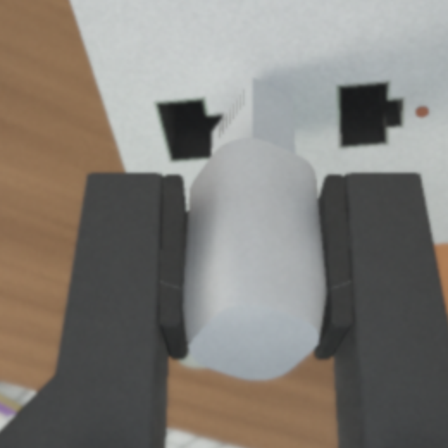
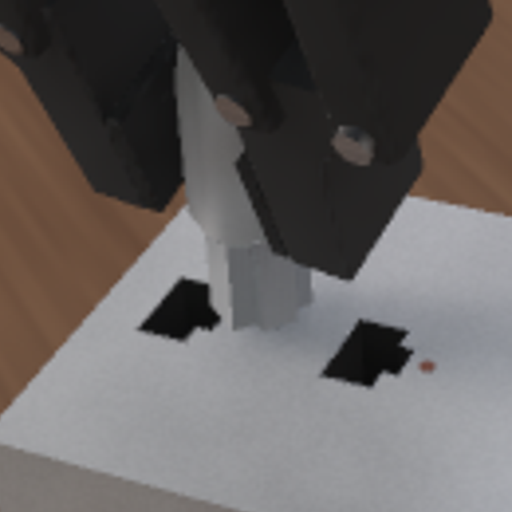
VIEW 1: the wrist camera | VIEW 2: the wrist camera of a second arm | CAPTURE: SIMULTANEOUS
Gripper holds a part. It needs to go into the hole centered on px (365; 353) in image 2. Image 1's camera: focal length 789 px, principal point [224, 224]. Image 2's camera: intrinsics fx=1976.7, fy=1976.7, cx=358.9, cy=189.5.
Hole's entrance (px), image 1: [363, 115]
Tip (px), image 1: [251, 113]
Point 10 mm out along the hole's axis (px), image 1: [369, 163]
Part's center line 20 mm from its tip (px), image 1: [252, 211]
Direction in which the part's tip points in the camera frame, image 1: [0.02, -0.73, 0.68]
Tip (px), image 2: [262, 306]
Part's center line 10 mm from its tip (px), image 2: [257, 243]
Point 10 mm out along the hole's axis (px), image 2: [361, 291]
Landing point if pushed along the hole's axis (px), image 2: [262, 311]
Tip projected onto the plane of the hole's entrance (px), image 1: [251, 109]
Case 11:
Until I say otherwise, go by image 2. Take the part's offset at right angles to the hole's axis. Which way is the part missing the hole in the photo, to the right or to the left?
It's missing it to the left.
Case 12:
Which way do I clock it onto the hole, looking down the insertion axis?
Counterclockwise
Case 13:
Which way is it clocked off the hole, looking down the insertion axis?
Clockwise
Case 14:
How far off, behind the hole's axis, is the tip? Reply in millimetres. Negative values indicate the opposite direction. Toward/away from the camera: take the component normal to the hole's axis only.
10.6
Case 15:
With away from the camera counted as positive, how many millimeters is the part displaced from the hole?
10.6 mm
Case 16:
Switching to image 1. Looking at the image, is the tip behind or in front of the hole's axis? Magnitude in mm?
In front, 3.1 mm
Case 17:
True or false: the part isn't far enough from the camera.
True
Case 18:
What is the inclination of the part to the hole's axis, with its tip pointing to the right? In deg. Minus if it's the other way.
-0.5
